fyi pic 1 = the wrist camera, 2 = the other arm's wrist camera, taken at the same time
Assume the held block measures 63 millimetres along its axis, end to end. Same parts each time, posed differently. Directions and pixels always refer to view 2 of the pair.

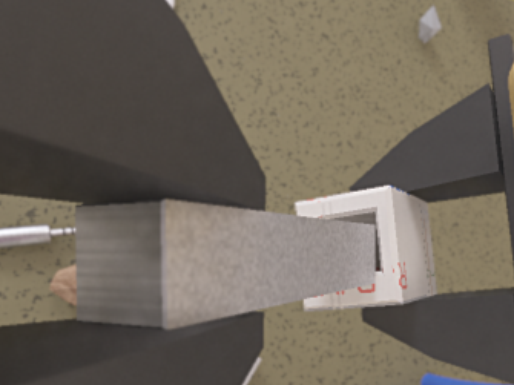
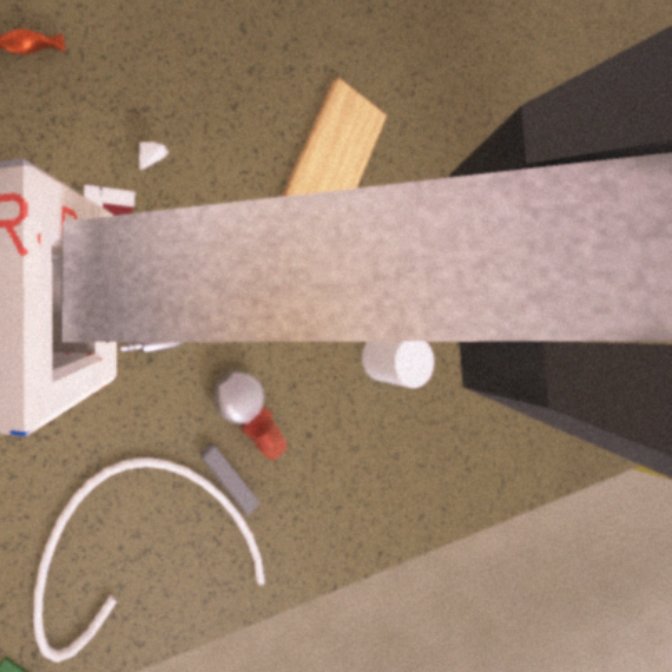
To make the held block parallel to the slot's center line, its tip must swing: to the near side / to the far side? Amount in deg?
0°
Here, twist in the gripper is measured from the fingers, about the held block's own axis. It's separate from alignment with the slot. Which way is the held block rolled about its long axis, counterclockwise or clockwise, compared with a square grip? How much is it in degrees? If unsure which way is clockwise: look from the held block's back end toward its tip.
0°

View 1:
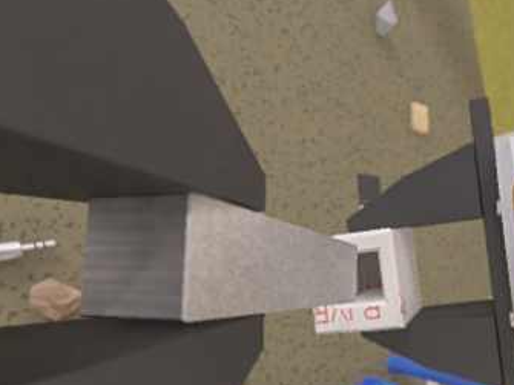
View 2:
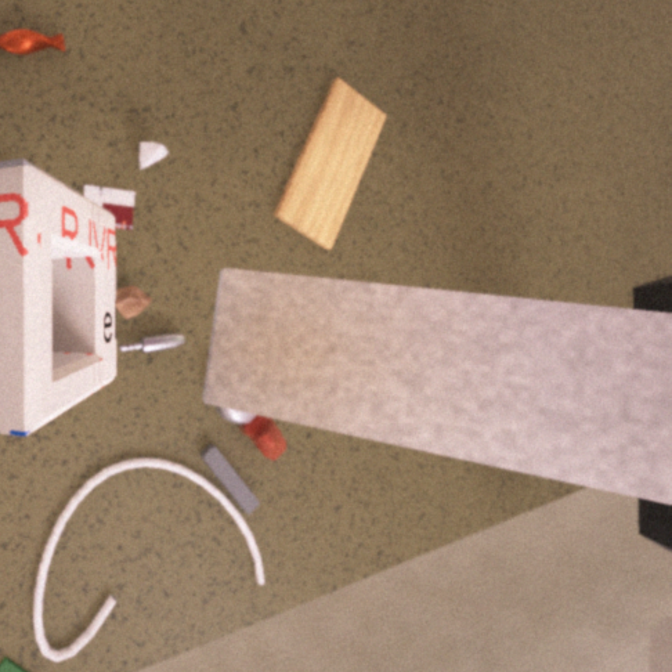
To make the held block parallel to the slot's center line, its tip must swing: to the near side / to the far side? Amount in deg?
0°
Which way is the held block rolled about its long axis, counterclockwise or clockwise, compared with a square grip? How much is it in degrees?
0°
